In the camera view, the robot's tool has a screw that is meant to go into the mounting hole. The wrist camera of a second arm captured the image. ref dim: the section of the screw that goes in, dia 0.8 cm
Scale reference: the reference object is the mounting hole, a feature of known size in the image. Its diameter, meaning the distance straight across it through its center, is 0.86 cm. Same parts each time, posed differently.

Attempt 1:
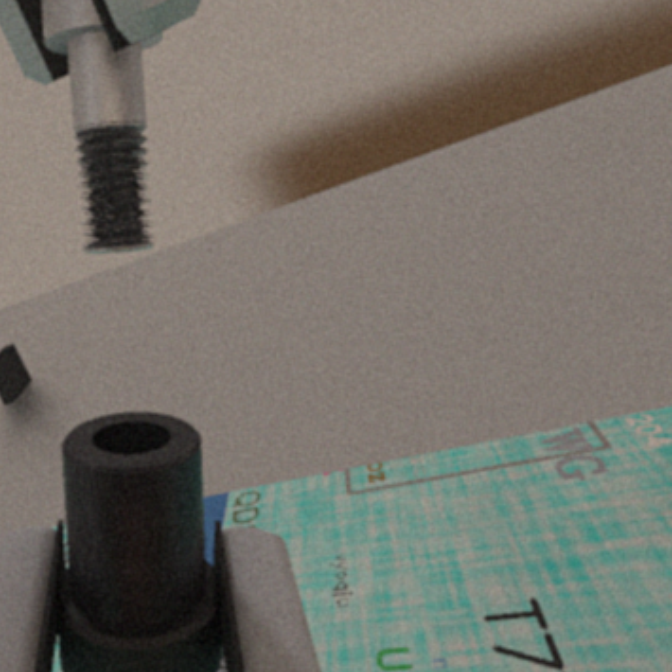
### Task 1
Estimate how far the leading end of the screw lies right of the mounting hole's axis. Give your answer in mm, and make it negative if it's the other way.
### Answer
-0.4
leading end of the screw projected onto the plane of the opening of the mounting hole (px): [127, 431]

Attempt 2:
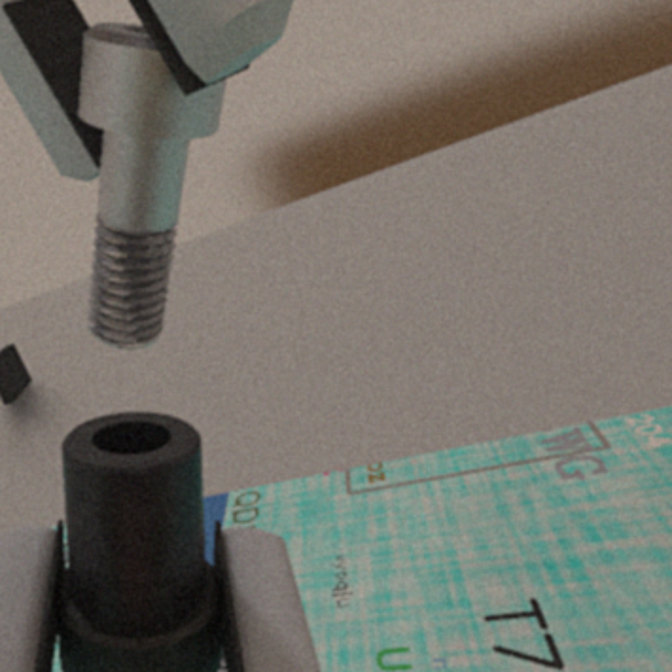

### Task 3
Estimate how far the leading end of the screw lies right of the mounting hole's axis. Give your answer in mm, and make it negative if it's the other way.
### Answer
-0.2
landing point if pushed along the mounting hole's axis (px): [129, 442]

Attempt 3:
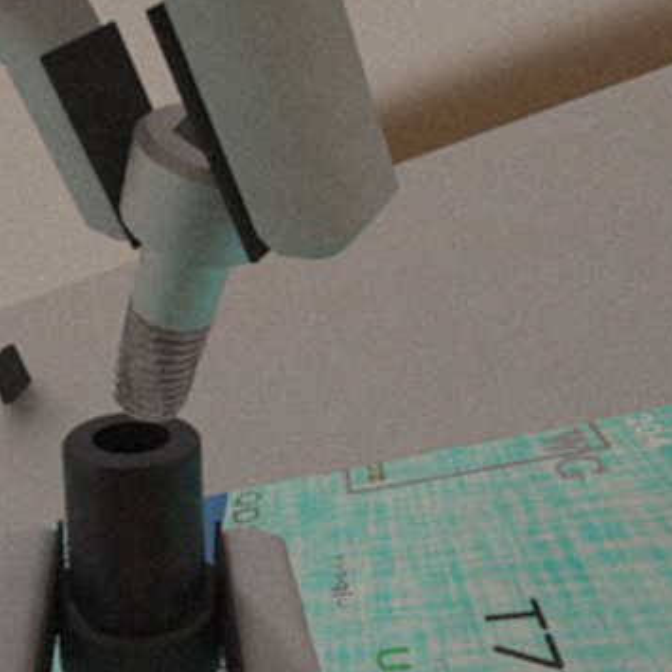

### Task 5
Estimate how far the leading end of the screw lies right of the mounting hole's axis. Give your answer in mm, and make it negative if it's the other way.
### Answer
2.0
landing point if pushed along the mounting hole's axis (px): [150, 446]

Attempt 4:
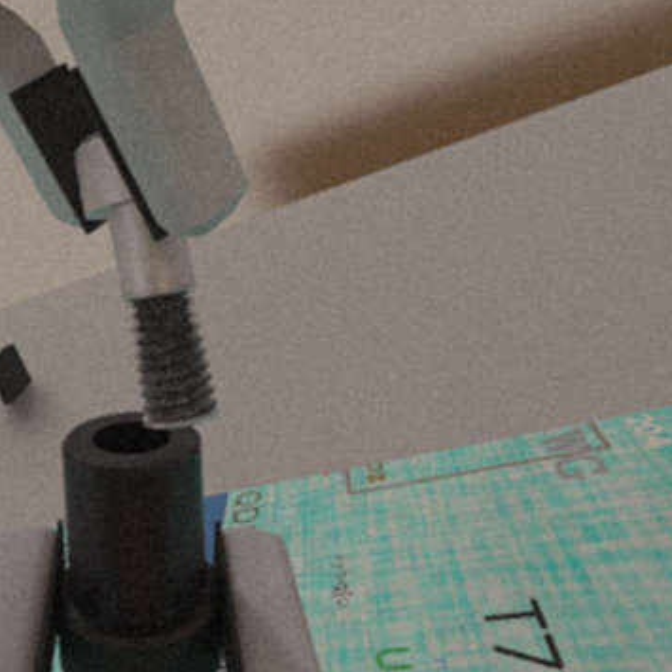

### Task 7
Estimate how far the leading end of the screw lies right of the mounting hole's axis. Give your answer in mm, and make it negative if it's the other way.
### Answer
5.3
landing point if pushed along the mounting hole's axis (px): [182, 450]

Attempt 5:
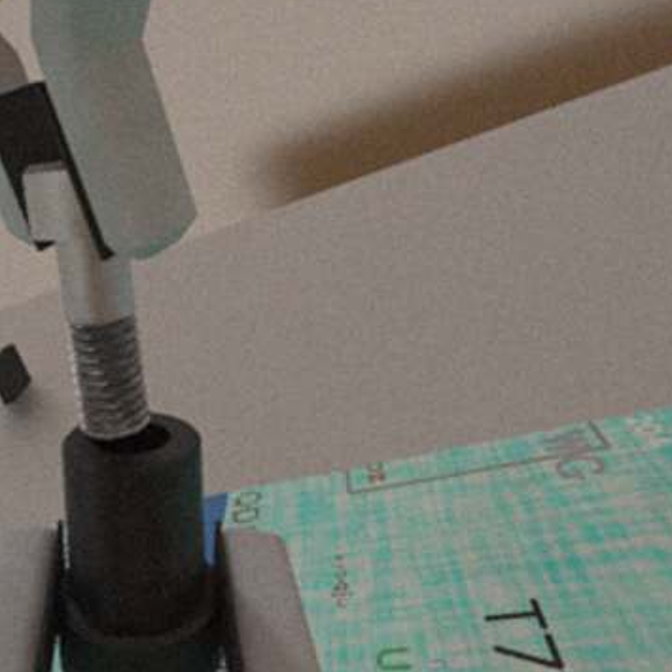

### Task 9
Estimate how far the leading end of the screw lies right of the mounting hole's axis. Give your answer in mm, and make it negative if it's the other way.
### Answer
-1.7
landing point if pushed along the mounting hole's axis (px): [115, 427]

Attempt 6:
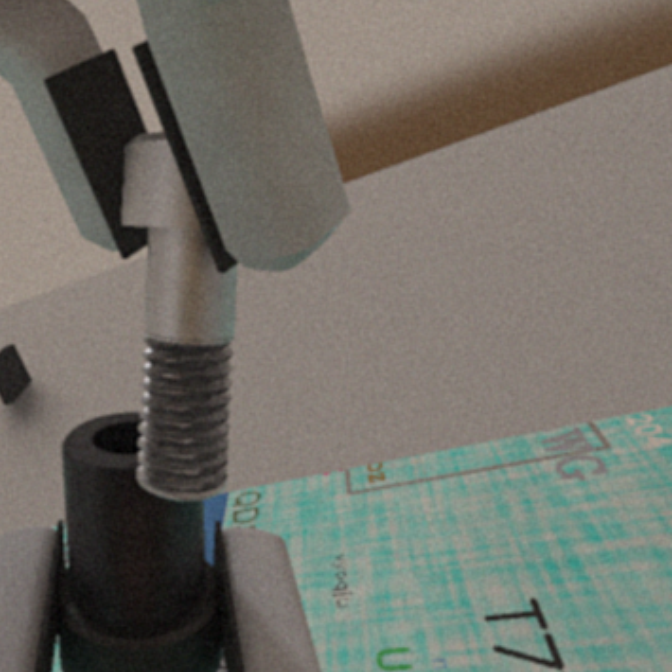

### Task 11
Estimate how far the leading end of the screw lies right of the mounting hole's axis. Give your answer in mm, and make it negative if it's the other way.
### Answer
4.6
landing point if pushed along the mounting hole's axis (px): [182, 495]
